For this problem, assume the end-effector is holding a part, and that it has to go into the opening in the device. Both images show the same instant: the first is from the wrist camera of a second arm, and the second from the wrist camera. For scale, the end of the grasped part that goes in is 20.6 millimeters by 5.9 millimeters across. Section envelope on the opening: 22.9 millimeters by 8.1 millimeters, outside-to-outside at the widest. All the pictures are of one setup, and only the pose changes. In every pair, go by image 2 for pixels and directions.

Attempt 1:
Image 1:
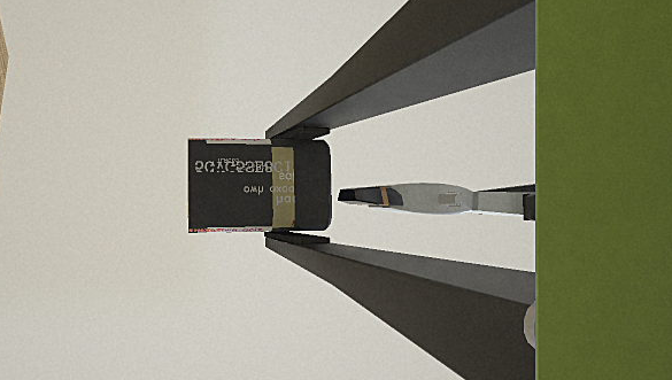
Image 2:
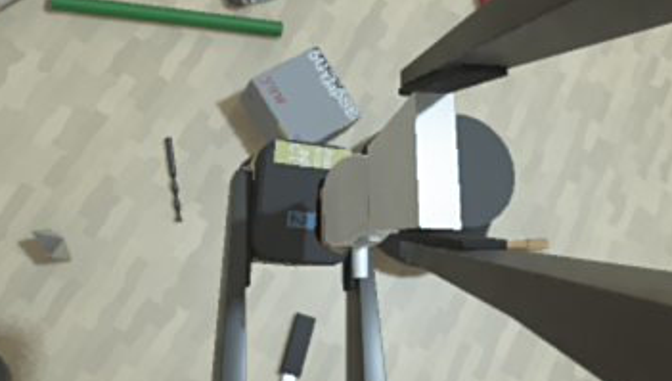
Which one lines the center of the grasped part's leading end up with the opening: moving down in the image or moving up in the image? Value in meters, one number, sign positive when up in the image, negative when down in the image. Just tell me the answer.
0.0029
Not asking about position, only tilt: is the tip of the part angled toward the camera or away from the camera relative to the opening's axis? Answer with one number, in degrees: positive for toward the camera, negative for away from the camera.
5
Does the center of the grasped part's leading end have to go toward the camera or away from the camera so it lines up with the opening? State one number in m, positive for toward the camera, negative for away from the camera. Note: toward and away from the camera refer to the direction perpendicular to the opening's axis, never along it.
-0.0054

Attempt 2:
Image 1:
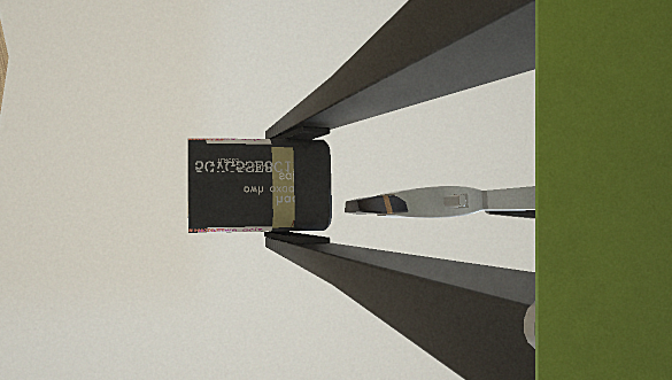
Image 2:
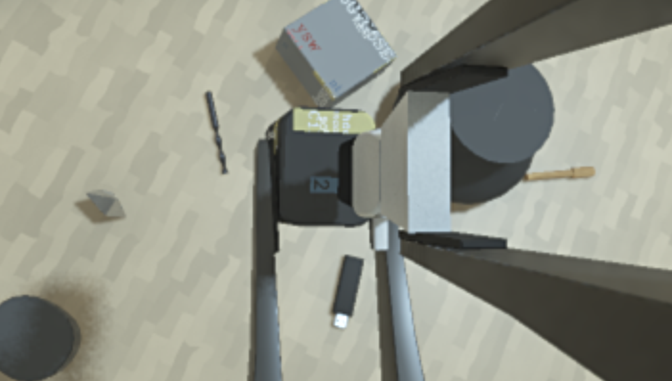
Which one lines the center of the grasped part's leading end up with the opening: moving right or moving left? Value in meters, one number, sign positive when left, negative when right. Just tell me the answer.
-0.0004
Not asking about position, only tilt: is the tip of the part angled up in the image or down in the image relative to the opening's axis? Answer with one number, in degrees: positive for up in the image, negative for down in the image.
-1
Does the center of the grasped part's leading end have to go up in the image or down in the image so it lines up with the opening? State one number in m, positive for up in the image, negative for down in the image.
0.0026

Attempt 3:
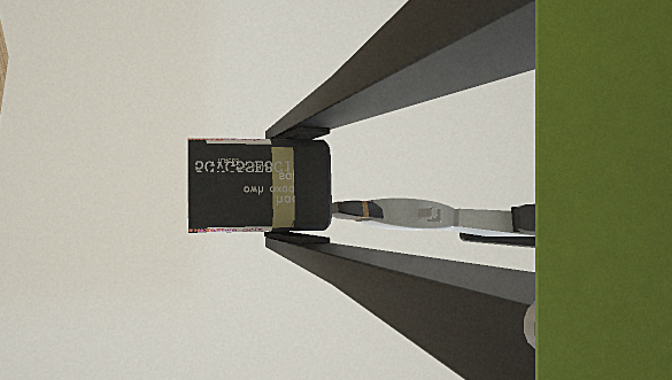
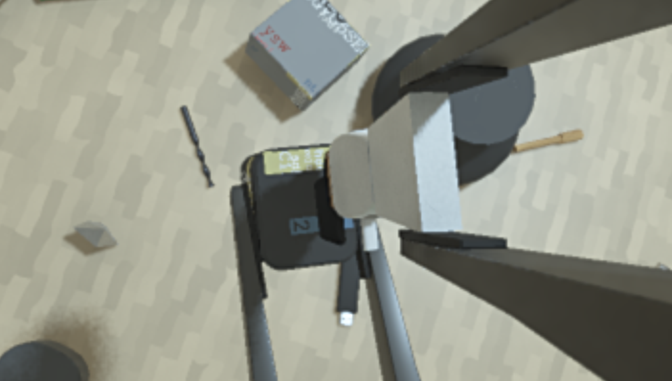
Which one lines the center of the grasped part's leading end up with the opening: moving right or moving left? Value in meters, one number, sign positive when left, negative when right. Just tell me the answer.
-0.0012
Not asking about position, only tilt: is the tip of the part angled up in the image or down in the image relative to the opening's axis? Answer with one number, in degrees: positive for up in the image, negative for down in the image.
-3
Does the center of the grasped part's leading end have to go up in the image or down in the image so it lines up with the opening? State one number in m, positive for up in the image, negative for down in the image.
-0.0085

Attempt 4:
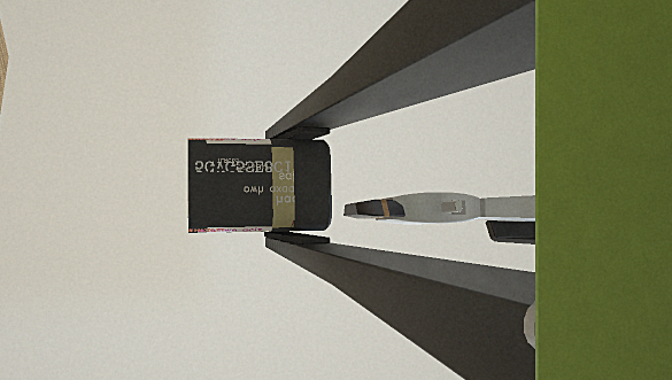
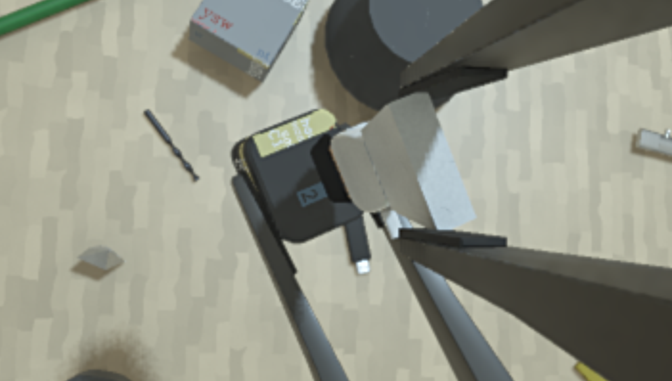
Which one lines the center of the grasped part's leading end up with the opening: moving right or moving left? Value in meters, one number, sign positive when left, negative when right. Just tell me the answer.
0.0004
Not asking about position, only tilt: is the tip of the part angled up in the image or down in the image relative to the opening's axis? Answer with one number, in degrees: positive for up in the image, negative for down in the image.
0
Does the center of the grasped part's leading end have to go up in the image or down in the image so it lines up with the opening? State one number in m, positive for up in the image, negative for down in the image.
-0.0004

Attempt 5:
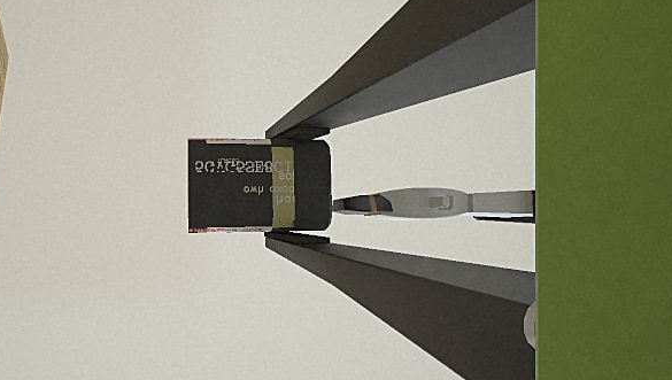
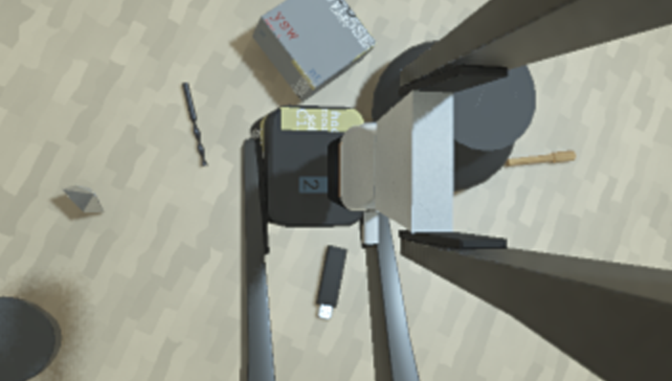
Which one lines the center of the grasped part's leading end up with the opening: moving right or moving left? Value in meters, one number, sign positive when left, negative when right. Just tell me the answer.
-0.0010
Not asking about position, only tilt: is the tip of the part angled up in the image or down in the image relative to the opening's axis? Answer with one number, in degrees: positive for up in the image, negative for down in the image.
0
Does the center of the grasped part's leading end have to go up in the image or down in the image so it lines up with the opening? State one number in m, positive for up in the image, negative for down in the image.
0.0000
